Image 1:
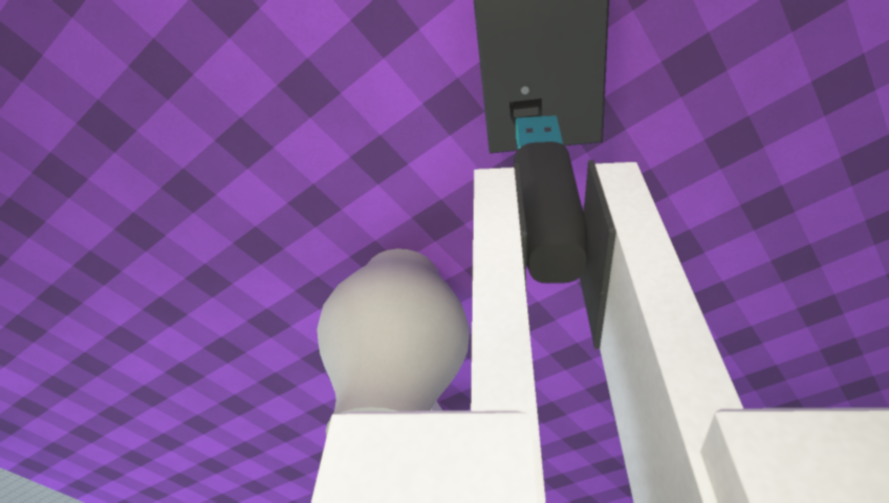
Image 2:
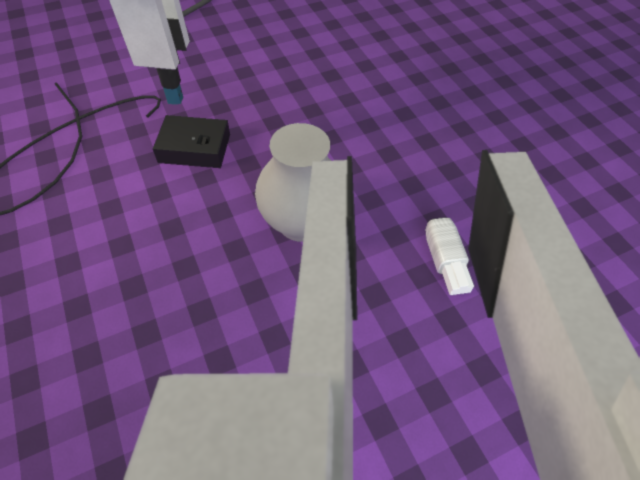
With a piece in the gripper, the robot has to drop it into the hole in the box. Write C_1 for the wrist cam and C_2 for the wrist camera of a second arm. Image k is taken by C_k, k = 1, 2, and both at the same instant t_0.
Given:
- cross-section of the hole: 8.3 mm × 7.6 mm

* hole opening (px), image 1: [526, 113]
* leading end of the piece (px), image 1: [535, 132]
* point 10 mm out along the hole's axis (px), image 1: [529, 132]
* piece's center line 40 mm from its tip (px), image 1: [556, 261]
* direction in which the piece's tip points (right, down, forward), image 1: [0.04, -0.65, 0.76]
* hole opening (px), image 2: [203, 139]
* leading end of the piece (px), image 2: [176, 100]
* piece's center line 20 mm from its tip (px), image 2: [168, 71]
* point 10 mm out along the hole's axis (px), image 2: [200, 127]
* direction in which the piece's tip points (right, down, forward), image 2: [-0.02, 0.56, 0.82]
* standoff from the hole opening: 30 mm
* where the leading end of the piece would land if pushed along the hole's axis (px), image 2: [186, 137]
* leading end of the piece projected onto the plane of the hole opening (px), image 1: [526, 72]

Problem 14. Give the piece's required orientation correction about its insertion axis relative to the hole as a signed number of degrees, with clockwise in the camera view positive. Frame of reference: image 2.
-3°

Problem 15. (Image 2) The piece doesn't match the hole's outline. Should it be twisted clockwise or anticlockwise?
anticlockwise

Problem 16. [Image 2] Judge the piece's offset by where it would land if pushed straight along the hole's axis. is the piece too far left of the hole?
yes

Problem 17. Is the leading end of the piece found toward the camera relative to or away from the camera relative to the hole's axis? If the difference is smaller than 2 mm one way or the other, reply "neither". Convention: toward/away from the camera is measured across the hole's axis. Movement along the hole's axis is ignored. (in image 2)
away
